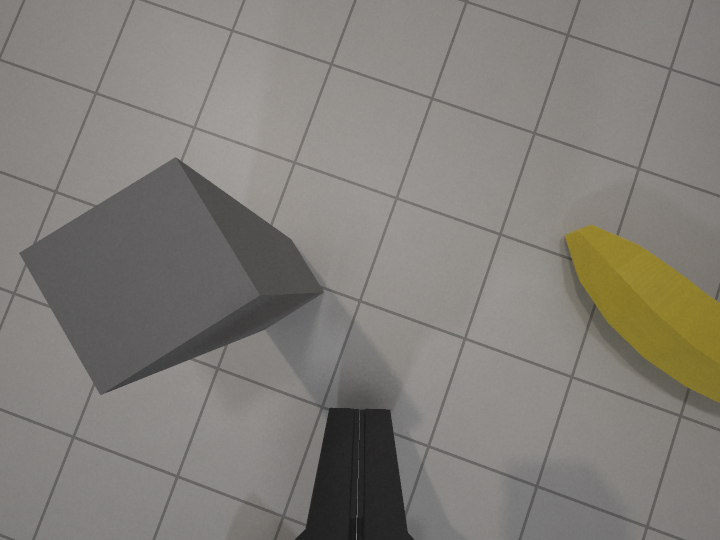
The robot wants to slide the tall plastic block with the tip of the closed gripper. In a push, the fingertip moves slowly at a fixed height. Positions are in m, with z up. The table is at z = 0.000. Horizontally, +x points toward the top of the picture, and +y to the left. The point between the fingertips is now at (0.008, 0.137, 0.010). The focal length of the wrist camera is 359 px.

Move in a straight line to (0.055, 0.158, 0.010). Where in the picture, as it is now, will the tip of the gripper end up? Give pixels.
(301, 294)

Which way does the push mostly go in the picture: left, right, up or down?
up

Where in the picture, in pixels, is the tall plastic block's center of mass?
(239, 281)

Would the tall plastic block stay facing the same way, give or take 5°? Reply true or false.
false

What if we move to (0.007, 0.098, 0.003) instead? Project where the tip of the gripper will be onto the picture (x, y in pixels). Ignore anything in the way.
(463, 422)
